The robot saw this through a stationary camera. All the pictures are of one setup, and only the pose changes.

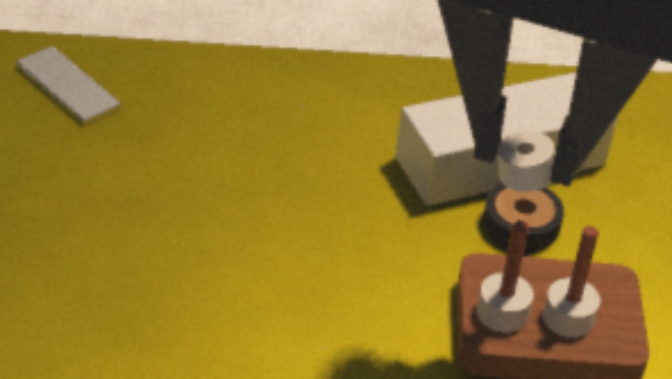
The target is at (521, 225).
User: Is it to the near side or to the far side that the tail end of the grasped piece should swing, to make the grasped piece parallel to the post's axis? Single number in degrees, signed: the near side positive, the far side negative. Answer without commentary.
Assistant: 0

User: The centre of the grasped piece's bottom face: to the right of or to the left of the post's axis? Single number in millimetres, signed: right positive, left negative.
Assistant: -1.9

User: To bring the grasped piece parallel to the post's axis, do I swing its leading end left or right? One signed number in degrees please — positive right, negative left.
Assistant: -11

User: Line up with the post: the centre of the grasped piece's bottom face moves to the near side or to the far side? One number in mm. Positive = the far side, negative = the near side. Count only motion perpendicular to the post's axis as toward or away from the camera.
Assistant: -2.5

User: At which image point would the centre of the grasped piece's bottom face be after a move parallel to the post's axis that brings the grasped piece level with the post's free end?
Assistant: (517, 219)

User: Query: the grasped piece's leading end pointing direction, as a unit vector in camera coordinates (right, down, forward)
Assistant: [0.07, 0.78, 0.62]

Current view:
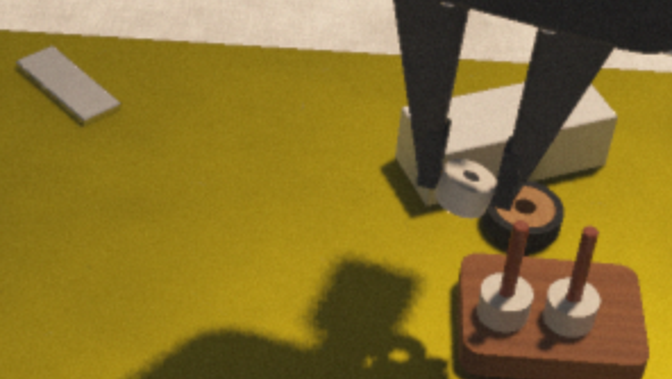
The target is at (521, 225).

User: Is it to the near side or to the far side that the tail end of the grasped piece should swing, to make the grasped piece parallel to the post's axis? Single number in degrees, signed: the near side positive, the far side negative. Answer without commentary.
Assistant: 10

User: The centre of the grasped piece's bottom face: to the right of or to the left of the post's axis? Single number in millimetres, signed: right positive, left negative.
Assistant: -24.5

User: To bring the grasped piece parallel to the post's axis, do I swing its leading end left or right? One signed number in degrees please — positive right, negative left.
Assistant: 13

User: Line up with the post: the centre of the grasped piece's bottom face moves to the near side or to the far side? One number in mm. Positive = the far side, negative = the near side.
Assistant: -3.1

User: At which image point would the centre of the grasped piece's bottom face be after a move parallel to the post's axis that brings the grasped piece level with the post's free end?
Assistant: (458, 207)

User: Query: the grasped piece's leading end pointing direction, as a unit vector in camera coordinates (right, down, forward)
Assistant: [-0.35, 0.79, 0.51]
